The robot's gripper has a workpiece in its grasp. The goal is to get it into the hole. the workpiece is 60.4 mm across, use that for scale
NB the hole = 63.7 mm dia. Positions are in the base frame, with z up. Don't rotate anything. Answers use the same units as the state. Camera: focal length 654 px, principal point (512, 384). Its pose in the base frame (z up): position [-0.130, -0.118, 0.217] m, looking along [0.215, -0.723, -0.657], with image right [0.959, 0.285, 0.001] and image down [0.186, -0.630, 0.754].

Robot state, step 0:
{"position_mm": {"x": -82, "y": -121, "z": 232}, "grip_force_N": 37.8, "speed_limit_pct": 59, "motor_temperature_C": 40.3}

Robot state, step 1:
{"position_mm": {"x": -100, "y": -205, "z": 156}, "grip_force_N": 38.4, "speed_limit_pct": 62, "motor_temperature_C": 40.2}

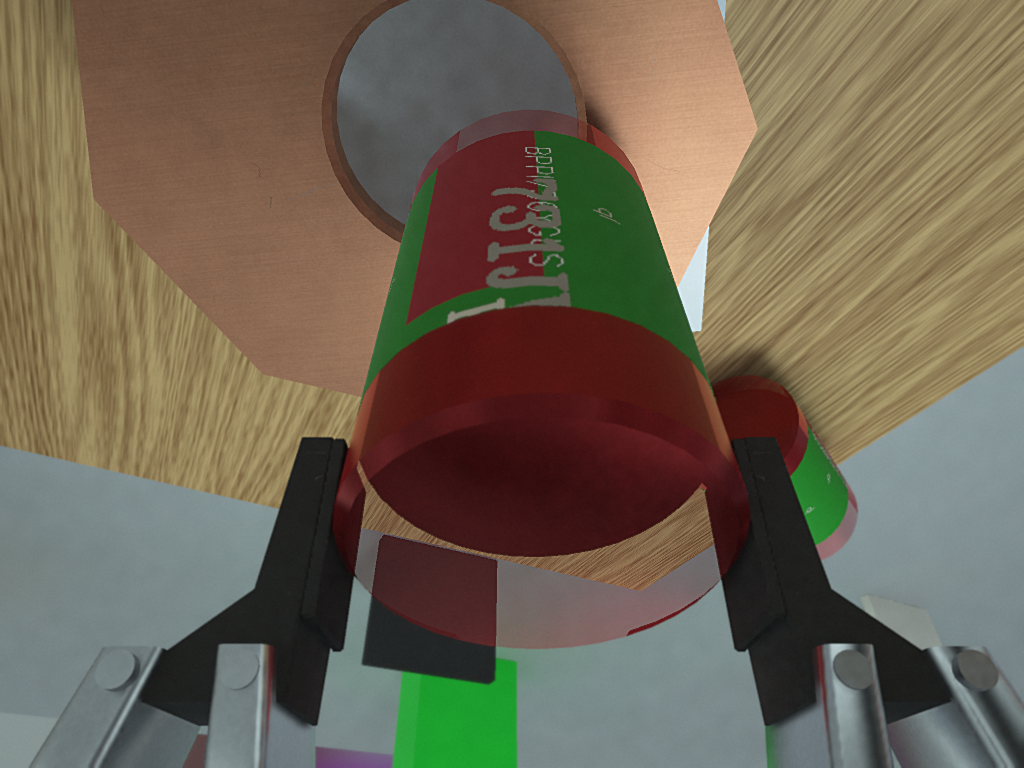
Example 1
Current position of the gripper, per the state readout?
{"x": -100, "y": -205, "z": 156}
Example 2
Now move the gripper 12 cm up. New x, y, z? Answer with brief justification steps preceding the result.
Now at {"x": -100, "y": -205, "z": 156}
Move by {"x": 0, "y": 0, "z": 120}
x: -100 + 0 = -100
y: -205 + 0 = -205
z: 156 + 120 = 276
Answer: {"x": -100, "y": -205, "z": 276}
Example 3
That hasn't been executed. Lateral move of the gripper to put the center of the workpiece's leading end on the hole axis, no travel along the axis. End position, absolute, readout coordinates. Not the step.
{"x": -124, "y": -193, "z": 152}
